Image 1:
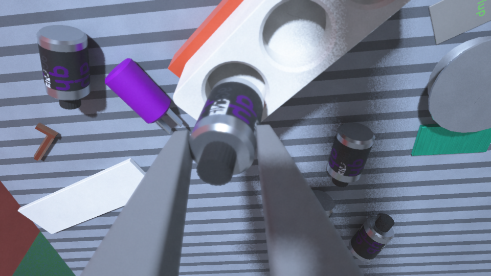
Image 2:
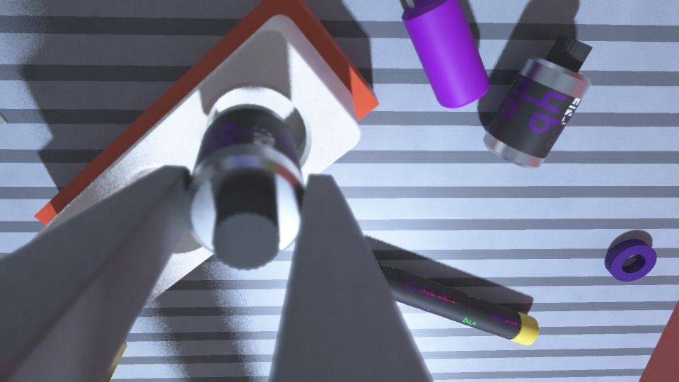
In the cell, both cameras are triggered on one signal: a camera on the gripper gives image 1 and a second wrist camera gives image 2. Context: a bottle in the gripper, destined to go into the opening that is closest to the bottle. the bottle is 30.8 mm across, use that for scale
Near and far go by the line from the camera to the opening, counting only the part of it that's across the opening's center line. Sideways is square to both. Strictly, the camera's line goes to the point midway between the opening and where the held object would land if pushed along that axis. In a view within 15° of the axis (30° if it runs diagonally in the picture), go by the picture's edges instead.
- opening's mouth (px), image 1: (235, 93)
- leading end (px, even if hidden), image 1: (237, 100)
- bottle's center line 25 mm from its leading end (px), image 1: (228, 125)
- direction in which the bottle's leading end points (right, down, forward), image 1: [0.14, -0.61, 0.78]
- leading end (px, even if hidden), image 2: (249, 145)
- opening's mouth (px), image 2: (255, 138)
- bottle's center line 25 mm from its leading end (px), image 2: (248, 177)
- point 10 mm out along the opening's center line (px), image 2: (252, 148)
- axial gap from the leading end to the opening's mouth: 8.0 mm
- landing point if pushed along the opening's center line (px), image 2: (252, 137)
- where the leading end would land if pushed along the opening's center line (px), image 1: (237, 93)
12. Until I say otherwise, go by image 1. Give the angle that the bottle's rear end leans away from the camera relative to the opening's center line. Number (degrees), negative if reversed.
1
